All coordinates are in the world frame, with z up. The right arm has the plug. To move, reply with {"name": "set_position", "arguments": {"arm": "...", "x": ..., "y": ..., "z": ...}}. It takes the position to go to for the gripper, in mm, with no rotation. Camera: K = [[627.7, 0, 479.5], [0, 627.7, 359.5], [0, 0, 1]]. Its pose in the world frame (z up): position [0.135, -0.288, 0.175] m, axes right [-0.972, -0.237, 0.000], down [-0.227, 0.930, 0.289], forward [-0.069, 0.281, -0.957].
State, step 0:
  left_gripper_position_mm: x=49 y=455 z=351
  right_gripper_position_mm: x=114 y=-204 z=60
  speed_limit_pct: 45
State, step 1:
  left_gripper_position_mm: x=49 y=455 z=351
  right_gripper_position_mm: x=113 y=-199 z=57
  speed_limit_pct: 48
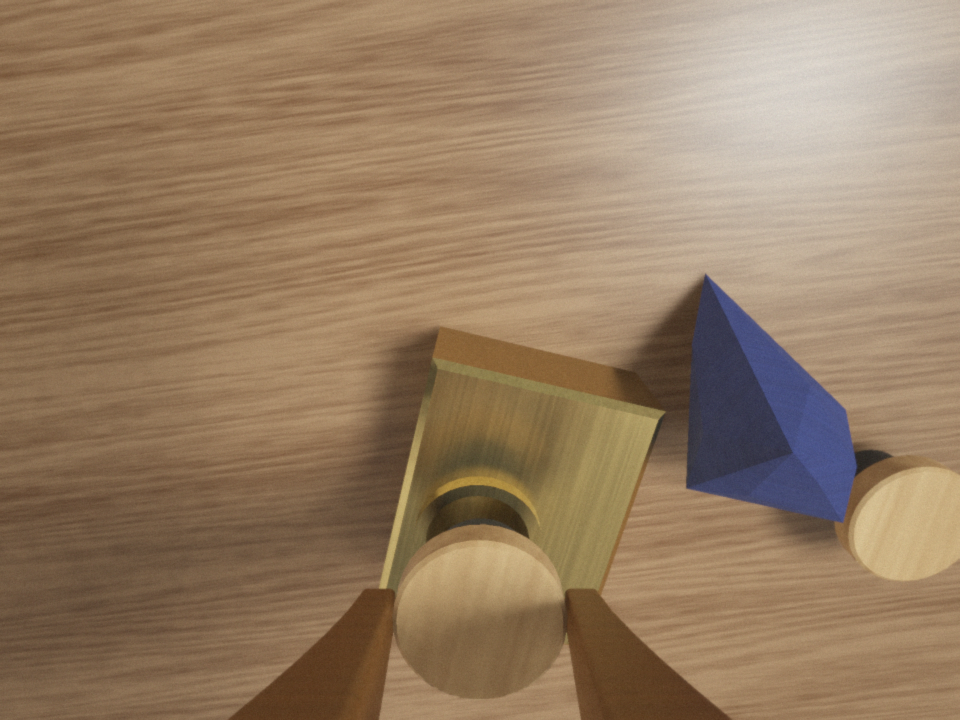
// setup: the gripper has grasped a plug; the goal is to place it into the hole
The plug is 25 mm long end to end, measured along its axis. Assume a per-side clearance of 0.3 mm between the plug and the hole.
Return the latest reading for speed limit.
48%
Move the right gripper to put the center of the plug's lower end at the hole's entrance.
{"name": "set_position", "arguments": {"arm": "right", "x": 114, "y": -200, "z": 49}}
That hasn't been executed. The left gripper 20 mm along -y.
{"name": "set_position", "arguments": {"arm": "left", "x": 49, "y": 435, "z": 351}}
